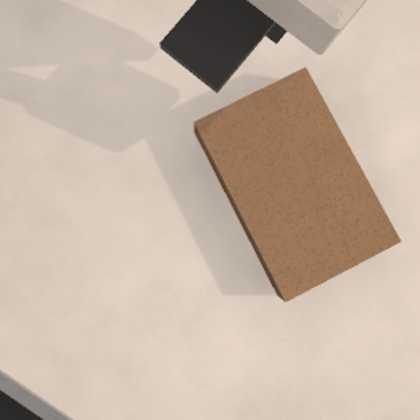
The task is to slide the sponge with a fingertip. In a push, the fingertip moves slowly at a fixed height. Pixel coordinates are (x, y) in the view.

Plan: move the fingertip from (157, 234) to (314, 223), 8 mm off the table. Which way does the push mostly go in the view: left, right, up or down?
right

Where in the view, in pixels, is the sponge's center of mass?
(291, 183)

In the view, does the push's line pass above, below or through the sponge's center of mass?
Below it

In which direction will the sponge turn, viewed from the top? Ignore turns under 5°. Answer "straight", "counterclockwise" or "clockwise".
counterclockwise
